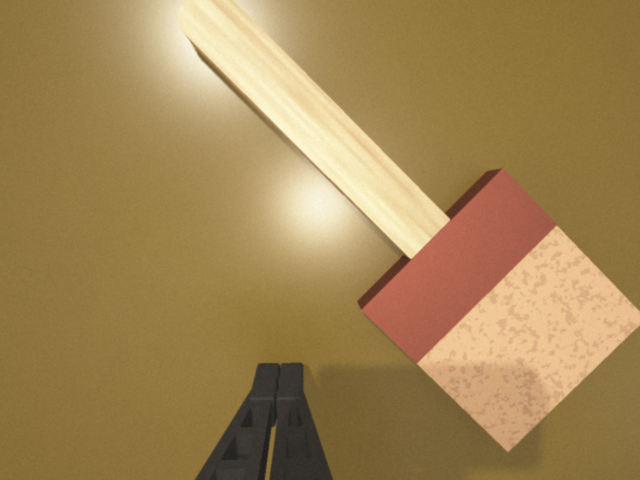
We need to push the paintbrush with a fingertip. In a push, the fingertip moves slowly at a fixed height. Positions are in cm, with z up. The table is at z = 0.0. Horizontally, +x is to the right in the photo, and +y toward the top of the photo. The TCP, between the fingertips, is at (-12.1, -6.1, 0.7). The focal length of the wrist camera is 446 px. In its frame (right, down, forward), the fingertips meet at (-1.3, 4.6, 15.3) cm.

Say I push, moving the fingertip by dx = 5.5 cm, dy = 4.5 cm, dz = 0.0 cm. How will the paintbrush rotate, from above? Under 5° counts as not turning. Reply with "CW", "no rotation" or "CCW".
no rotation

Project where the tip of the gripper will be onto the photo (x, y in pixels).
(442, 243)

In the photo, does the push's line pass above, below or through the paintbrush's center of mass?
Through it
